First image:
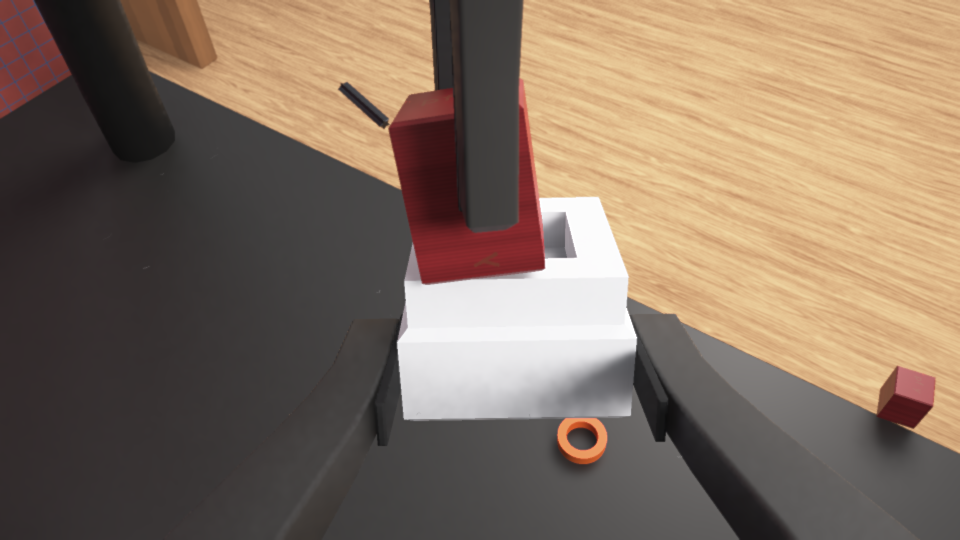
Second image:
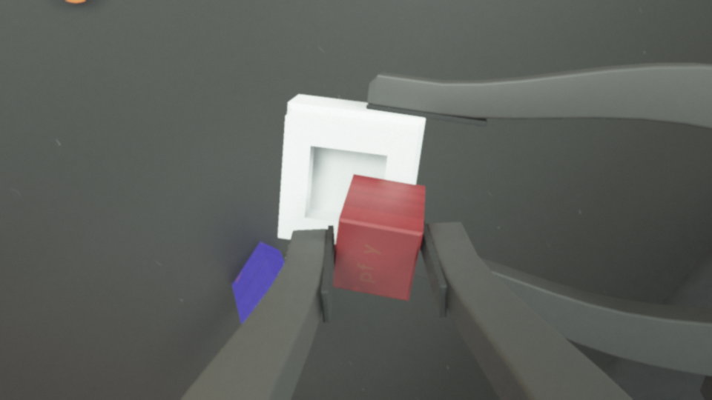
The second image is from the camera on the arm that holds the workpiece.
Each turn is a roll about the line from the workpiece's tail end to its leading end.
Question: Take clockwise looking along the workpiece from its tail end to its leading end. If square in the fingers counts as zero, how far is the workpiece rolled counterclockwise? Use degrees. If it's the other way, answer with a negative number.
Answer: -10.3
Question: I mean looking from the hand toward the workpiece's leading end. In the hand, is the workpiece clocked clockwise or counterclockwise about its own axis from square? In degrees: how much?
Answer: clockwise, 10.3°
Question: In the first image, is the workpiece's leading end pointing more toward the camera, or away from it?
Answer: away
